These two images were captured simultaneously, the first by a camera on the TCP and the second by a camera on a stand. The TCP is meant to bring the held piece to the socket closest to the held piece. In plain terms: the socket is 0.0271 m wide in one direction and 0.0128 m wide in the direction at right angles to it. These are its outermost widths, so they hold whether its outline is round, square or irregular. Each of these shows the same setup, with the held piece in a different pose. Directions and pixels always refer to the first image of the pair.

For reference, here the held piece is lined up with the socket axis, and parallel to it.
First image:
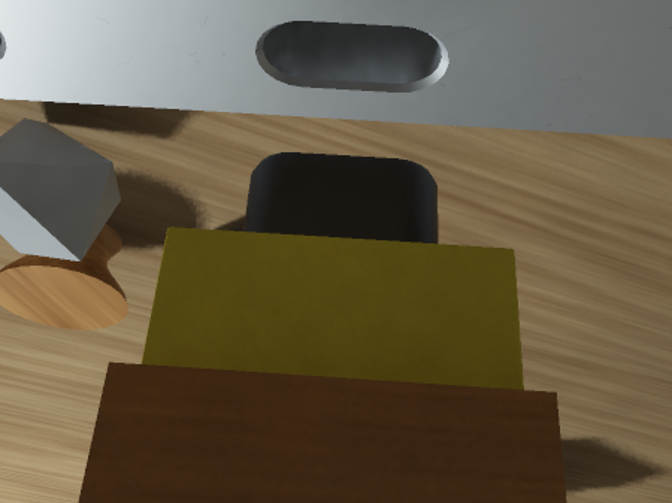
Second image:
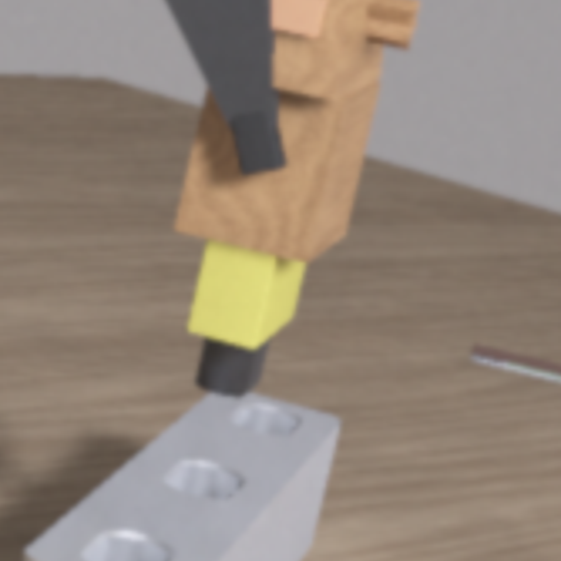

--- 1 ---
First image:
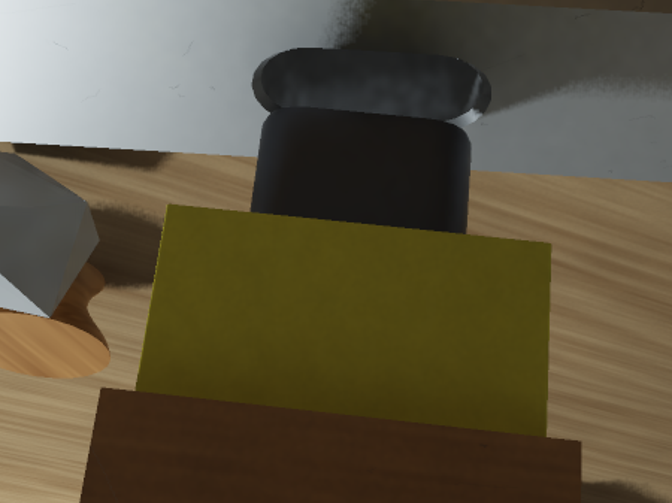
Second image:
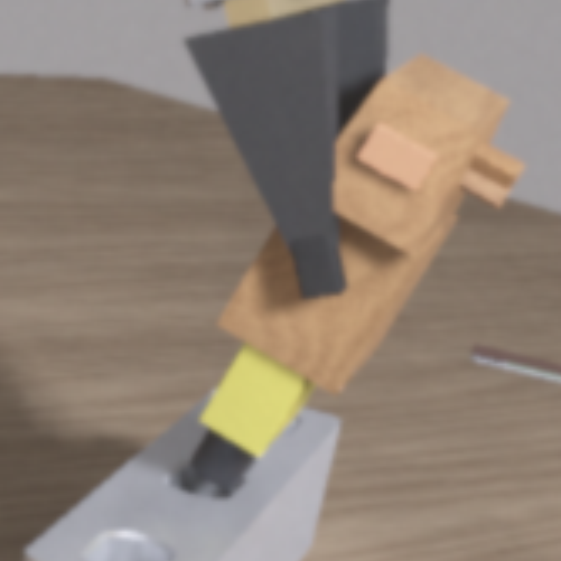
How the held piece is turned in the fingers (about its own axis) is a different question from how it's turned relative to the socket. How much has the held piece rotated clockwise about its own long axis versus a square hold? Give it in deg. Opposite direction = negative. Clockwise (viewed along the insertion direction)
0
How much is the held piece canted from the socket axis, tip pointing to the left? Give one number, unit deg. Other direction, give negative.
-3
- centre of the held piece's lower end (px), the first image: (367, 128)

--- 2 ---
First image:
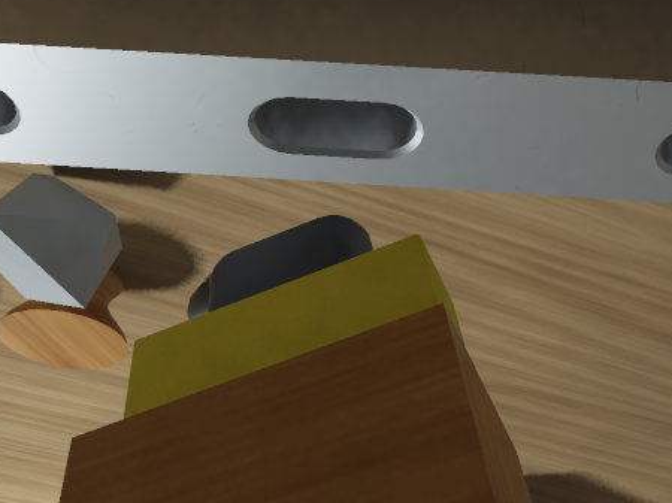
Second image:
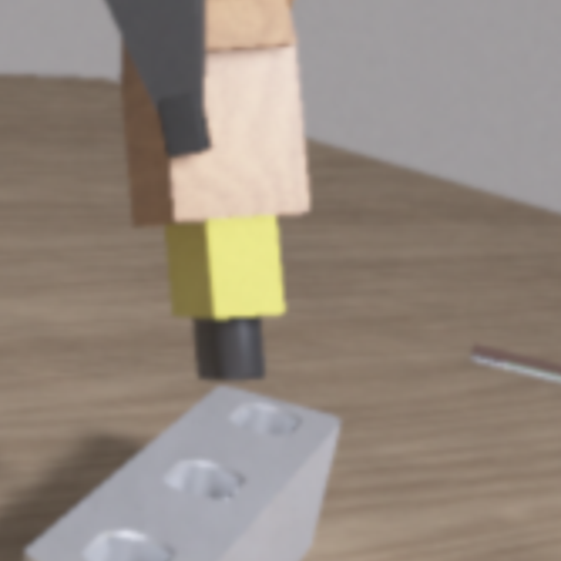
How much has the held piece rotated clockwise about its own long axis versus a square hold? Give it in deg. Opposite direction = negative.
-26
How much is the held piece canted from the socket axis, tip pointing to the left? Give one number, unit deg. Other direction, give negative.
+6
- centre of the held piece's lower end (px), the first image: (290, 259)

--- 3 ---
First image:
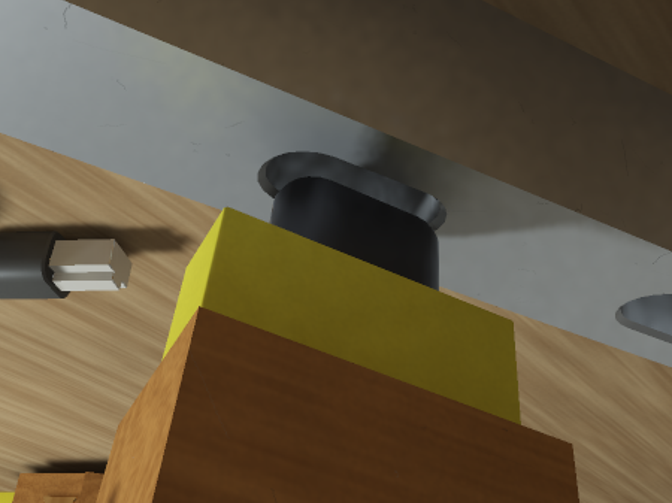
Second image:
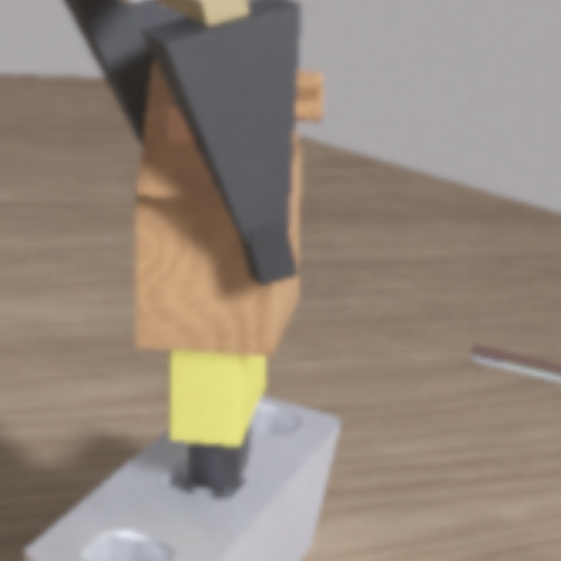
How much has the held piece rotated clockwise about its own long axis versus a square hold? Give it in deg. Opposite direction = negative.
+25
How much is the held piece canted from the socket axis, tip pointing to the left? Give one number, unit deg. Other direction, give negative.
-1
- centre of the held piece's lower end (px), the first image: (357, 220)

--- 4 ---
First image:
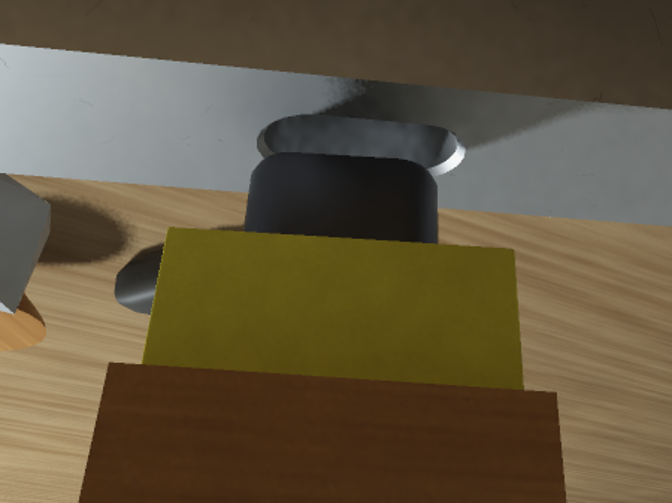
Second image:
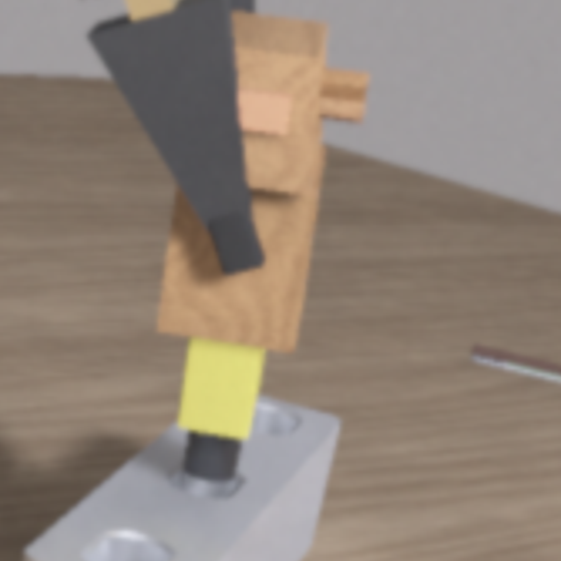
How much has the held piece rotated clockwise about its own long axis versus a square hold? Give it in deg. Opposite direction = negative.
0
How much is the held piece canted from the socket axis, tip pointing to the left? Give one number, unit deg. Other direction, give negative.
-3
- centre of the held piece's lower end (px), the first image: (344, 178)
